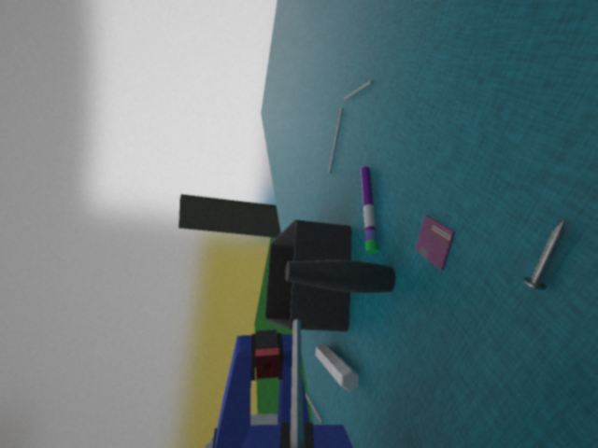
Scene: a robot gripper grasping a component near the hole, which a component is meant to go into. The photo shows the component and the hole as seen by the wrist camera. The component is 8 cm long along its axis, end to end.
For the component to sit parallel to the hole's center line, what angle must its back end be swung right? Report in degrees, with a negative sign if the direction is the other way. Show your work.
Tip at (296, 322)
50 mm back along its center line: (297, 412)
If it were straight, that would be at (317, 405)
The difference has a component of 21.1 px left
At about 3.91 px/mm, that's 21.1 / 3.91 = 5.4 mm
Its back end leans asin(5.4 / 50) = 6° that way, so its tip points right
Answer: +6
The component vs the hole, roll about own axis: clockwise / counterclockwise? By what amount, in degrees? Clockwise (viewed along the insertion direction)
Can't tell exactly from this view: probably between 15° clockwise and 15° counterclockwise. A closer look or another angle would help.
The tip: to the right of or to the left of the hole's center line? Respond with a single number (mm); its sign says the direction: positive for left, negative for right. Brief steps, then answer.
Tip at (296, 322), hole at (267, 366)
Gap along the axis ≈ 2.4 mm
Pushed straight in, it lands at (296, 320)
Its miss has a component of 34.4 px right
Scale that way ≈ 2.5 px/mm
Offset = 34.4 / 2.5 = 13.8 mm
Answer: -13.8
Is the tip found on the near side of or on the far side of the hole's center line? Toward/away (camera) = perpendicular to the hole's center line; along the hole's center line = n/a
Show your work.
Tip at (296, 322), hole at (267, 366)
Gap along the axis ≈ 2.4 mm
Pushed straight in, it lands at (296, 320)
Its miss has a component of 41.2 px to the near side
Scale that way ≈ 2.31 px/mm
Offset = 41.2 / 2.31 = 17.8 mm
Answer: Near side
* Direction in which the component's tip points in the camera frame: [-0.01, -0.19, 0.98]
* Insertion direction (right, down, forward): [-0.11, -0.15, 0.98]
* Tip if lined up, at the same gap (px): (267, 370)
